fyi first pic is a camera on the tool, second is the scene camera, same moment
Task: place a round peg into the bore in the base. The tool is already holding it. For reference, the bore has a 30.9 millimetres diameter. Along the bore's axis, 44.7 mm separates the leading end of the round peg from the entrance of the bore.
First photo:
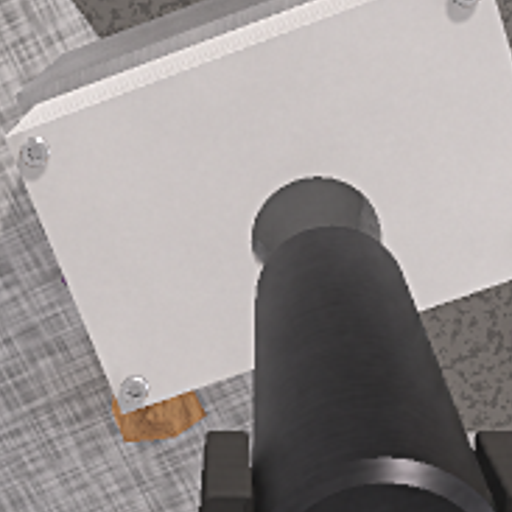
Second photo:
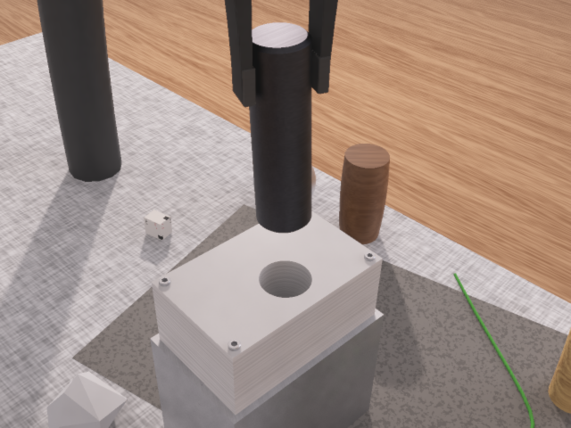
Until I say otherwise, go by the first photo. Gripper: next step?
Tilt the round peg's tail end 2.4° right, pivoting on its tip. Shift the round peg 0.8 mm right and 1.4 mm farther from the camera. Then guide it straight in.
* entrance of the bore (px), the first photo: (316, 240)
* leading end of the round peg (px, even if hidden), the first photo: (330, 295)
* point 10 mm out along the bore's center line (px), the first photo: (320, 252)
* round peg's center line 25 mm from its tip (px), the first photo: (338, 339)
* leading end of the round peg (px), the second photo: (284, 217)
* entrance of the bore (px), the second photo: (285, 278)
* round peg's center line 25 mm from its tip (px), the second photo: (282, 180)
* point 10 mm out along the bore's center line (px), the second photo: (285, 265)
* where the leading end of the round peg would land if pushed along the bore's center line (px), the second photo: (282, 278)
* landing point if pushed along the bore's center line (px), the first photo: (311, 236)
